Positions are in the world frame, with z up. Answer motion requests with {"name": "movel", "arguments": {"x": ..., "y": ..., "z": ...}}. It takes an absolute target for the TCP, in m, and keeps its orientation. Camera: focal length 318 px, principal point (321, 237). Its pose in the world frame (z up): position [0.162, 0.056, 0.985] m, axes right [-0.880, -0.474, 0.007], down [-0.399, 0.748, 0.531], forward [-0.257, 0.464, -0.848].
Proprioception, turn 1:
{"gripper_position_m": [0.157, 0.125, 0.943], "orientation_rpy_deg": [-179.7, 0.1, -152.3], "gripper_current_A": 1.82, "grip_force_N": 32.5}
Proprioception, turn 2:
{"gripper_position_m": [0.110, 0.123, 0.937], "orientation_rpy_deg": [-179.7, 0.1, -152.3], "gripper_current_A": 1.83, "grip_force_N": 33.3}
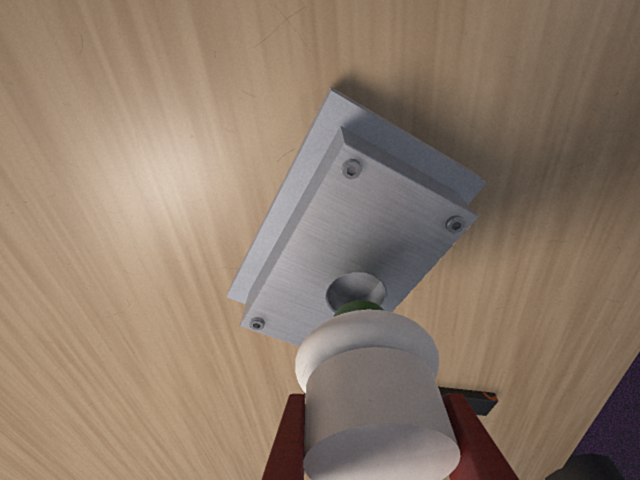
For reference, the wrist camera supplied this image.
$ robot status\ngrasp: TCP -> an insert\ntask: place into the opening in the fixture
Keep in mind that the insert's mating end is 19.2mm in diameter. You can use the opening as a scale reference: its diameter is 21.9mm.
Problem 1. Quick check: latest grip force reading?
33.3 N
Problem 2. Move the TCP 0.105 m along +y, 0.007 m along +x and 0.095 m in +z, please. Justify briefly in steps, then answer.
Now at [0.110, 0.123, 0.937]
Move by [0.007, 0.105, 0.095]
x: 0.110 + 0.007 = 0.117
y: 0.123 + 0.105 = 0.228
z: 0.937 + 0.095 = 1.032
=> {"name": "movel", "arguments": {"x": 0.117, "y": 0.228, "z": 1.032}}
